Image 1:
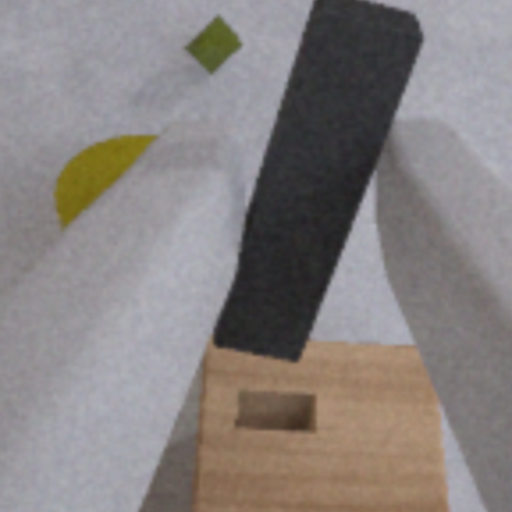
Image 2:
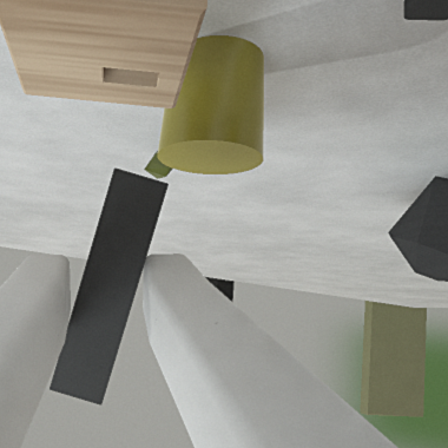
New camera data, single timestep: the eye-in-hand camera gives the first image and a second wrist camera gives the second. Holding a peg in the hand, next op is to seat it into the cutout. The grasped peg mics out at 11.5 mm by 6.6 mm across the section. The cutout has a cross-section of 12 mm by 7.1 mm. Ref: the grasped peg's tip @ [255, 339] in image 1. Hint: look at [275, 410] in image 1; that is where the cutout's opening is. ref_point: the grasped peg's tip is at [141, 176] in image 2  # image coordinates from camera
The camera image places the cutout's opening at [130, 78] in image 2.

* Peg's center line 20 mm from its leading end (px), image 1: [297, 219]
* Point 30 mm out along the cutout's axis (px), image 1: [291, 284]
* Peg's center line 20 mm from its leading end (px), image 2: [113, 268]
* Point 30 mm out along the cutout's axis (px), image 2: [117, 211]
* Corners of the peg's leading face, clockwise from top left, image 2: [114, 167], [169, 183], [166, 185], [114, 170]
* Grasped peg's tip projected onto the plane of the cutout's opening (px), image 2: [151, 71]
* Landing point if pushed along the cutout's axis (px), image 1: [247, 430]
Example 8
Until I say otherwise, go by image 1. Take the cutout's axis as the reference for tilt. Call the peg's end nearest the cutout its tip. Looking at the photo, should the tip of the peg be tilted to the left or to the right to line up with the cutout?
To the right.
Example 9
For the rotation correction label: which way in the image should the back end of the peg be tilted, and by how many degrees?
Left, 10.3°
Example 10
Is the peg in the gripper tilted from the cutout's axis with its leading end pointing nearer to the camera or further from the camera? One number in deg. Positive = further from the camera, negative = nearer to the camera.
-11.8
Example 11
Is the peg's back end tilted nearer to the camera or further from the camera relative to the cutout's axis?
Further
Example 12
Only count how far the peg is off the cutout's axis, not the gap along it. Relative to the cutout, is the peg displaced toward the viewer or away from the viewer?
Toward the viewer
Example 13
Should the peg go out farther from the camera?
Yes
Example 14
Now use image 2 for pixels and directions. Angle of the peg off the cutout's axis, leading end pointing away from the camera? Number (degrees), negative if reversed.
-10.9
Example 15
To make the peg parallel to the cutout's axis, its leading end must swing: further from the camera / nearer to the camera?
Further
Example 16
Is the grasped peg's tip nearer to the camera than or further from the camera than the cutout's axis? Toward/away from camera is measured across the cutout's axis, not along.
Nearer
